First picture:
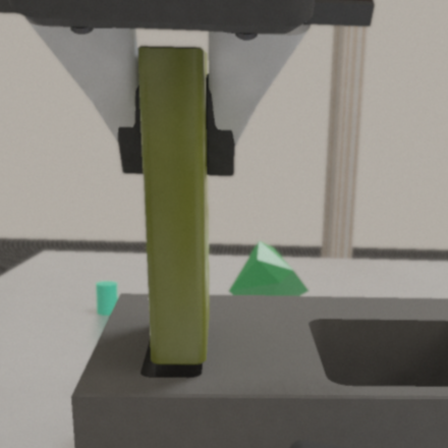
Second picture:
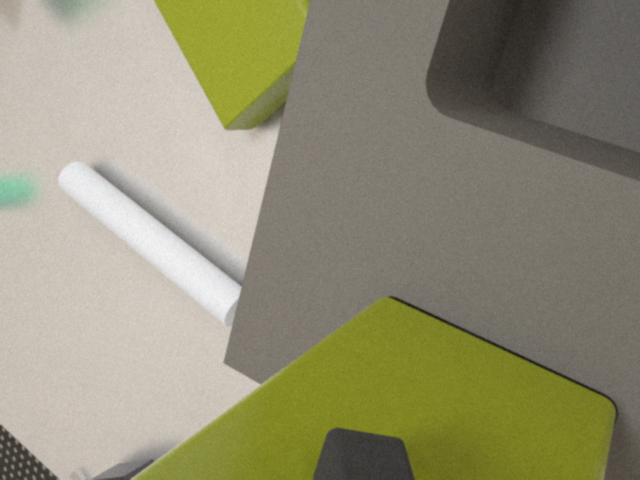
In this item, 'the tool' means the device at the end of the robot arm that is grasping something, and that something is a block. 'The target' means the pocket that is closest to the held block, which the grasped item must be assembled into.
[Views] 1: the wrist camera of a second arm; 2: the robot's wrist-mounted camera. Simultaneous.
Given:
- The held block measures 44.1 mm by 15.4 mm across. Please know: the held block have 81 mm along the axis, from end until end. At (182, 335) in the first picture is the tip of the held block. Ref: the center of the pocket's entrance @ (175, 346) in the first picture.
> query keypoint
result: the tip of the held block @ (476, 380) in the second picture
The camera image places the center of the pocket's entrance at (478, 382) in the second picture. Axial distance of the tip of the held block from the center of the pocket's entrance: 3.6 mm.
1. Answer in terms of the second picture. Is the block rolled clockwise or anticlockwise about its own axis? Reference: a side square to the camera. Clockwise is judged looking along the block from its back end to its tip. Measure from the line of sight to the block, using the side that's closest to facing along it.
Anticlockwise

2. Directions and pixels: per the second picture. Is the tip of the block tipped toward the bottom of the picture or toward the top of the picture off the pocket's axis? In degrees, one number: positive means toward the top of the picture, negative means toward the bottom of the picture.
1

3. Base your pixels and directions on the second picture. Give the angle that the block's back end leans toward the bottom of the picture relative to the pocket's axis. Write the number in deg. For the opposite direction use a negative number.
1

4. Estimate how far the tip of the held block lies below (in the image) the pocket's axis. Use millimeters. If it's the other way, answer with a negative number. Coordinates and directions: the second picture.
-2.0

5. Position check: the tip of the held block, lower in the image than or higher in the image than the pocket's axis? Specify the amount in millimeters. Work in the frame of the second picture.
Higher, 2.0 mm
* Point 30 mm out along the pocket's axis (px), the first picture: (174, 251)
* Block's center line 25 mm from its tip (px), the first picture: (180, 256)
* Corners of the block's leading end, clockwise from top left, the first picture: (165, 312), (207, 312), (204, 364), (152, 364)
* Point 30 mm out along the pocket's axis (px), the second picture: (423, 461)
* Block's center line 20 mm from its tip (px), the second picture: (442, 432)
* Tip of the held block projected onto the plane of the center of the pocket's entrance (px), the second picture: (482, 372)
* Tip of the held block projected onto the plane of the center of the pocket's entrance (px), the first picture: (182, 346)
